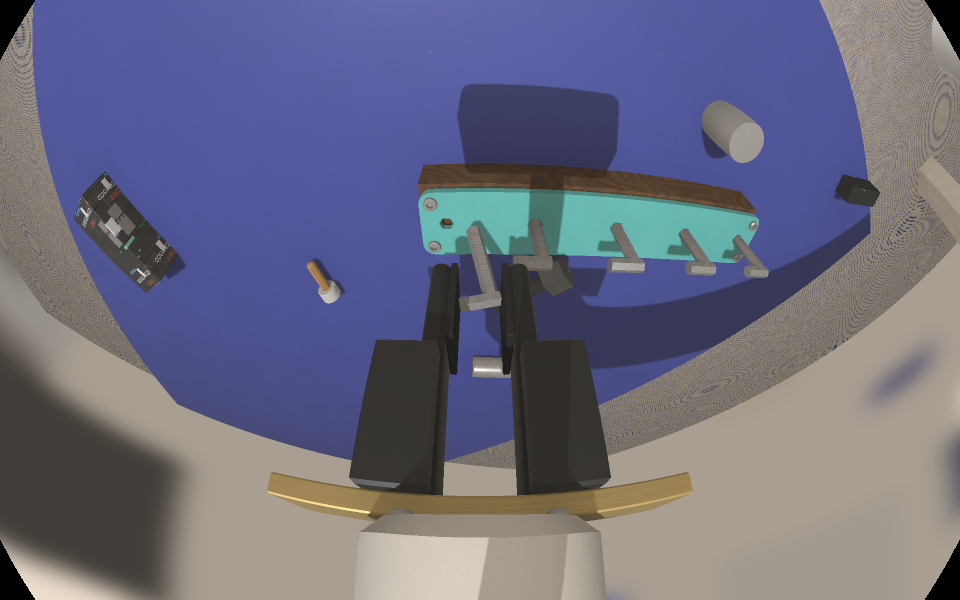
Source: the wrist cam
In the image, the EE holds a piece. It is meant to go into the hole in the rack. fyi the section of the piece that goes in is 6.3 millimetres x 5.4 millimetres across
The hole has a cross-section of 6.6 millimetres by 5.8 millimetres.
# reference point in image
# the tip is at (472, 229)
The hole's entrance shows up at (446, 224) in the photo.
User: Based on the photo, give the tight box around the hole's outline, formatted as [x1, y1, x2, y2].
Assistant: [439, 219, 453, 229]
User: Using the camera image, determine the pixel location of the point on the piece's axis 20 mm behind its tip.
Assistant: (482, 265)
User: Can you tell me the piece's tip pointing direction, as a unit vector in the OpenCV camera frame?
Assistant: [-0.21, -0.85, 0.47]
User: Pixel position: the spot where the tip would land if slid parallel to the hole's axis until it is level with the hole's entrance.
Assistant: (473, 217)
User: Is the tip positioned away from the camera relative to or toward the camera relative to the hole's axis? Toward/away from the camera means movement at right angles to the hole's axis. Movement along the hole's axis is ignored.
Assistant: Toward
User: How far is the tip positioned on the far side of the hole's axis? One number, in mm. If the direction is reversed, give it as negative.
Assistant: -5.0
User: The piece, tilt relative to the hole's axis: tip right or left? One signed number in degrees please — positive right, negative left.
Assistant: -13.9
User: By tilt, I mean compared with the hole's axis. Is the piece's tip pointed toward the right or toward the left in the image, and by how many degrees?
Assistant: Toward the left, 13.9°
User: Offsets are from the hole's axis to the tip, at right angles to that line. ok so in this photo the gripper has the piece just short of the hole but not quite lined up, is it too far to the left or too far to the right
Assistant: too far to the right
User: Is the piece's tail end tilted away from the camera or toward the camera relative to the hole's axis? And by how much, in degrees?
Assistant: 13.2° away
